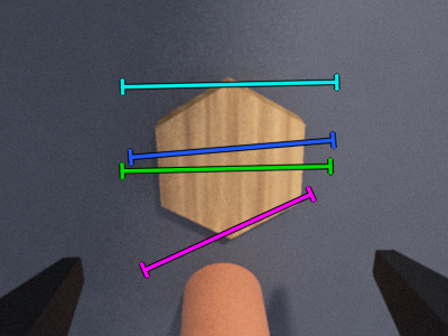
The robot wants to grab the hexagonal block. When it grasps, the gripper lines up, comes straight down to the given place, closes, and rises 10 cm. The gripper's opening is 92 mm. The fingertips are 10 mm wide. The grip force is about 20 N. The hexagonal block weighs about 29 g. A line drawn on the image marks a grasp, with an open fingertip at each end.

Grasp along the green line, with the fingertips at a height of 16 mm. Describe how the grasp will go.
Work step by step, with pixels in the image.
Open fingertips: (122, 171) and (330, 166)
Way in: clear.
Between the pads: nothing. They close 3 mm short of it.
Answer: The fingers miss it, and close on air.
